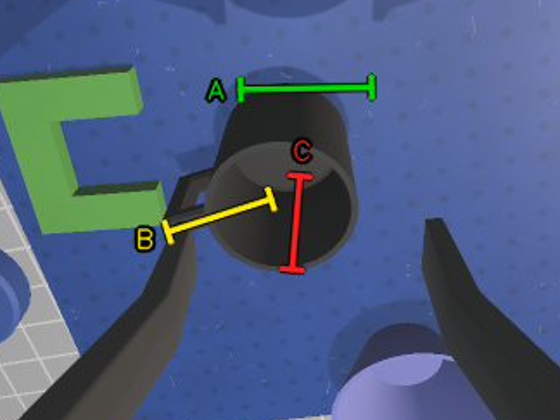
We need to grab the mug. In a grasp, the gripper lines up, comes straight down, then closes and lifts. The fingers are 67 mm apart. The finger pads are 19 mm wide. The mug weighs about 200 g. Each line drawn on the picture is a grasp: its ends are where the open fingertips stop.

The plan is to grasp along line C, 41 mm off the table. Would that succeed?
Yes
